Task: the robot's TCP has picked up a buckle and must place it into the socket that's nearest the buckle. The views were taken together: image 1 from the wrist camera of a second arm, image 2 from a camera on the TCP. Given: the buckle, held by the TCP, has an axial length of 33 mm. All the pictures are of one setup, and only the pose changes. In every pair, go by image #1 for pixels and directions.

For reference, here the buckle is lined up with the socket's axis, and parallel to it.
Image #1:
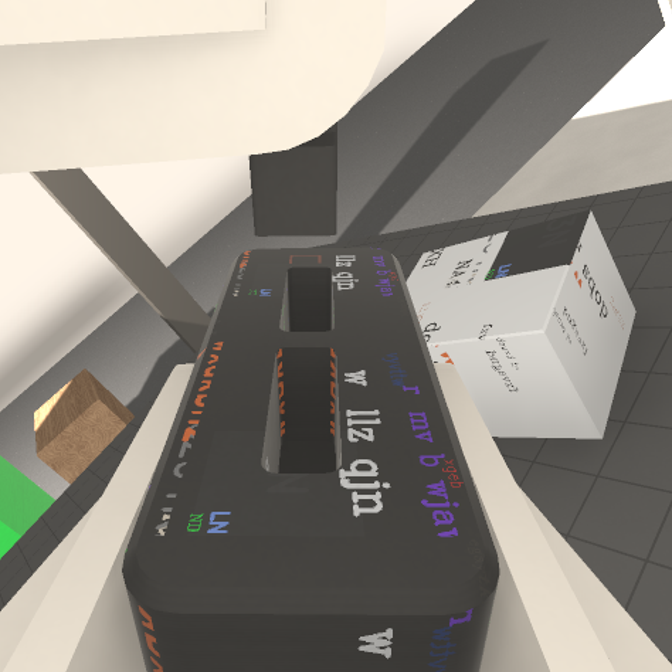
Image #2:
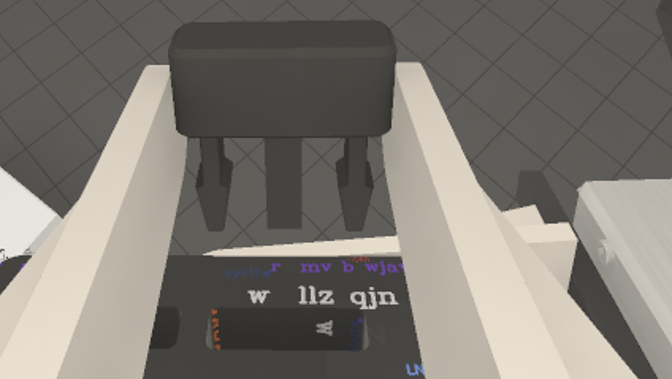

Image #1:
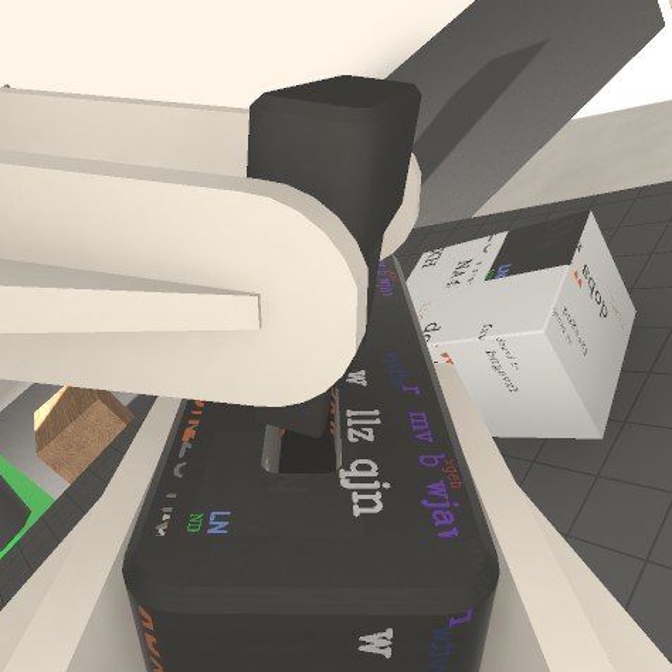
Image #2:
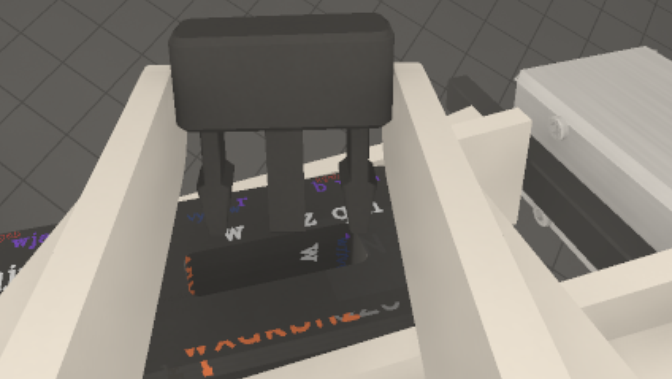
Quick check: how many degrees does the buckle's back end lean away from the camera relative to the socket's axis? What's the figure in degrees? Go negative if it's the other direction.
-0.7

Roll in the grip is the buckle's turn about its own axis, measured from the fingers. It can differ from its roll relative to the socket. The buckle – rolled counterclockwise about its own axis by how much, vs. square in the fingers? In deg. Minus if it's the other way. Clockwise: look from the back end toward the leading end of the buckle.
-0.1

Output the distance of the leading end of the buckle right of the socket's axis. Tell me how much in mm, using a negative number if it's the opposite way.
1.8

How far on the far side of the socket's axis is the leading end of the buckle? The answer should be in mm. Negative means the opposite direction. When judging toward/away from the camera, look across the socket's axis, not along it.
-2.7

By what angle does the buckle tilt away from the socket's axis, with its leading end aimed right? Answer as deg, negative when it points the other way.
-6.6
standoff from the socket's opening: 5.8 mm
